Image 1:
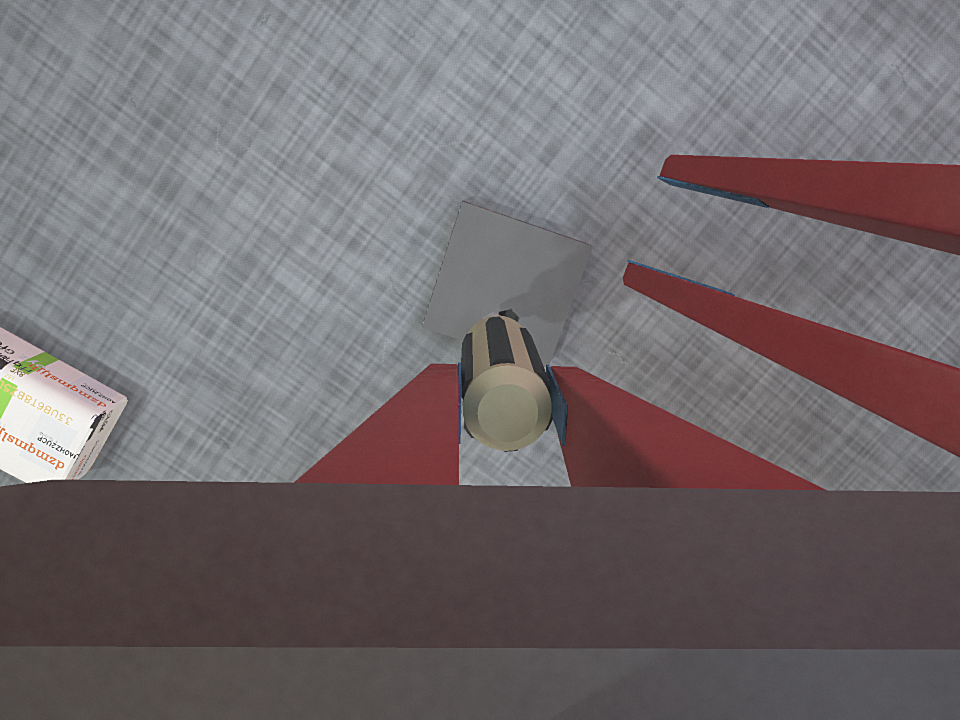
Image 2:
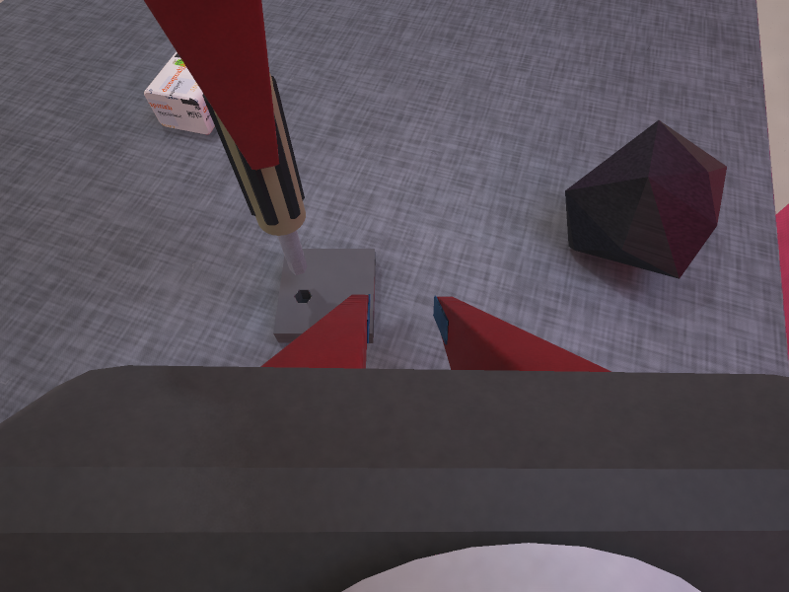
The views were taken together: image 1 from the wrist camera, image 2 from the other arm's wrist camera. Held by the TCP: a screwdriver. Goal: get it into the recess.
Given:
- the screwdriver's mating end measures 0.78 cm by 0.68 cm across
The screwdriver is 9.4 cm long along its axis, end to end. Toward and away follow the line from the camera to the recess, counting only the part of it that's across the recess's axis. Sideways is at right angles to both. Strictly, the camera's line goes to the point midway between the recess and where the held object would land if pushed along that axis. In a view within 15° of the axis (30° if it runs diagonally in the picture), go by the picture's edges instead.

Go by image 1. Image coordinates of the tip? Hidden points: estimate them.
[493, 323]

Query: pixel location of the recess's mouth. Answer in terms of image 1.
[507, 320]

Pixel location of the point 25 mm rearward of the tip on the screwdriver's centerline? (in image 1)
[495, 339]

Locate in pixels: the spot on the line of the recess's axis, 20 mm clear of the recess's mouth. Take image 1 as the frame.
[511, 332]

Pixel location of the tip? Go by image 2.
[298, 268]

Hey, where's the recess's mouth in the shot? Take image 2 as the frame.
[302, 296]

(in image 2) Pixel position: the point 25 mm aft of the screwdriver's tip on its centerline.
[287, 234]

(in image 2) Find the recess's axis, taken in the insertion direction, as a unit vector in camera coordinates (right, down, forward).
[0.00, 0.48, 0.87]

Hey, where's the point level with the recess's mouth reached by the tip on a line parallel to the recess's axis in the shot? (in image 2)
[304, 285]

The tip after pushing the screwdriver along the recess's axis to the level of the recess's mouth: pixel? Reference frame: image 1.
[491, 314]

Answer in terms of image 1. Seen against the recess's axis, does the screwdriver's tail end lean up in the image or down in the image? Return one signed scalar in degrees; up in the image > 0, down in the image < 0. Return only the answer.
0

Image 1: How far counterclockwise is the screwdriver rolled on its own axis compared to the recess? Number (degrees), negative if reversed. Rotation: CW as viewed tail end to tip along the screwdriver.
+17

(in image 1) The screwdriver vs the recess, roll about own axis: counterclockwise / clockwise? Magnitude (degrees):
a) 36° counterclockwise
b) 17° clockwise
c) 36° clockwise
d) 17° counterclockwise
d

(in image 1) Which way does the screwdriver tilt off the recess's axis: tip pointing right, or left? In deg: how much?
1° right

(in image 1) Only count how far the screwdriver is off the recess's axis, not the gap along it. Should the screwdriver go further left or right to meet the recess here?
right

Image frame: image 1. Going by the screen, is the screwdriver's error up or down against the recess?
The error is up on the screen.

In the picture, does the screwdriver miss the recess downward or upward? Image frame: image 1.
It misses upward in the picture.
